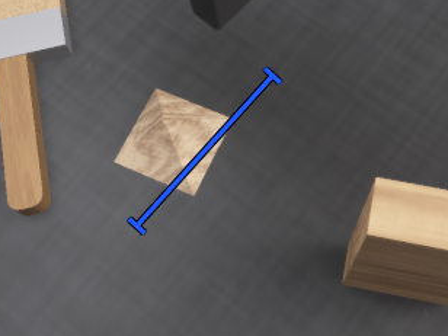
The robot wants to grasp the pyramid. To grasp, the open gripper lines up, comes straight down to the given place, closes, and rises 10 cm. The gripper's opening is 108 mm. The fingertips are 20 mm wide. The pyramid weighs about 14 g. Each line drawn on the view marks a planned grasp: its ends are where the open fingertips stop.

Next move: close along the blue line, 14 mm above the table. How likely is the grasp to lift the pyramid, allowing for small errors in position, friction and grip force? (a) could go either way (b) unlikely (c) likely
b
